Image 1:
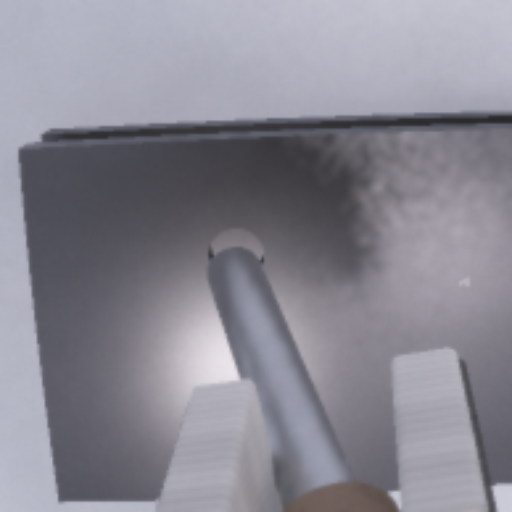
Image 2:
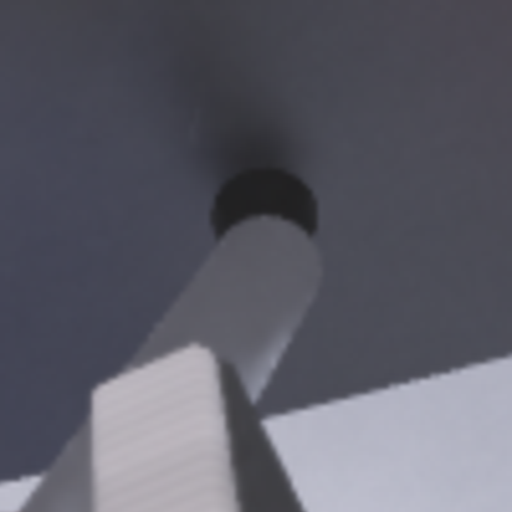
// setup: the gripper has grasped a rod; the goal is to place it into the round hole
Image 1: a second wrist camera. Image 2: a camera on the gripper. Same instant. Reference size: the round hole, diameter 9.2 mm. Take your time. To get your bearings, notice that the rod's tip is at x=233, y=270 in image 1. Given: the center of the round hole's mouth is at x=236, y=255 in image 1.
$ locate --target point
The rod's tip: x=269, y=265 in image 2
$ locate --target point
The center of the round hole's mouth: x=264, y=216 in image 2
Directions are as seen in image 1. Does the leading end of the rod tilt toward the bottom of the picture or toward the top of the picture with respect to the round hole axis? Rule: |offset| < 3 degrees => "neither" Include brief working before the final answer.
Leading end at x=233, y=270
50 mm back along its center line: x=306, y=459
If it were straight, that would be at x=212, y=386
The difference has a component of 81.7 px toward the bottom of the picture
At about 7.95 px/mm, that's 81.7 / 7.95 = 10.3 mm
Its rear end leans asin(10.3 / 50) = 12° that way, so its leading end points toward the top of the picture
So: up
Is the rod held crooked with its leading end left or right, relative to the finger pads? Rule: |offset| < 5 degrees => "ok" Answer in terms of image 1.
left
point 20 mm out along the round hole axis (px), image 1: x=230, y=289
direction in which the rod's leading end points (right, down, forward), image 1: [-0.26, -0.42, 0.87]
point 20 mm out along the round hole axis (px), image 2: x=276, y=332
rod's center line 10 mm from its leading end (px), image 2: x=243, y=306
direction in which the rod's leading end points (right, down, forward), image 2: [0.30, -0.27, 0.91]
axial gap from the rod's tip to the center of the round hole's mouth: 9.2 mm
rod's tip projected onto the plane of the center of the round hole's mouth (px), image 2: x=264, y=215
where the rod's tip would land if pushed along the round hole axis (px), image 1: x=236, y=255
